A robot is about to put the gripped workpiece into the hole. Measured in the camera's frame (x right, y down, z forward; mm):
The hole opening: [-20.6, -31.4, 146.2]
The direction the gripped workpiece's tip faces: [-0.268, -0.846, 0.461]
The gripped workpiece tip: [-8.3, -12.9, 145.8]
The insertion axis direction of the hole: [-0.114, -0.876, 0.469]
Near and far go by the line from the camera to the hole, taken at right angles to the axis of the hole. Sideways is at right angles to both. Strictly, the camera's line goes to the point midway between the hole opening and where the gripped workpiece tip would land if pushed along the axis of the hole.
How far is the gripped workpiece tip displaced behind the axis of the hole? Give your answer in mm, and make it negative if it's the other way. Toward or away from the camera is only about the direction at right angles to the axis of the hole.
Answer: 8

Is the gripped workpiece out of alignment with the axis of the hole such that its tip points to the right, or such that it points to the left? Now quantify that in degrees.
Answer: Left, 9 deg

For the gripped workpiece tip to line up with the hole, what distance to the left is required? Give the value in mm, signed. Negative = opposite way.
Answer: 11

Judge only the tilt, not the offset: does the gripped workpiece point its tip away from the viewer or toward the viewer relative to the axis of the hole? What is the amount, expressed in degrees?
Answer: Away, 1 deg
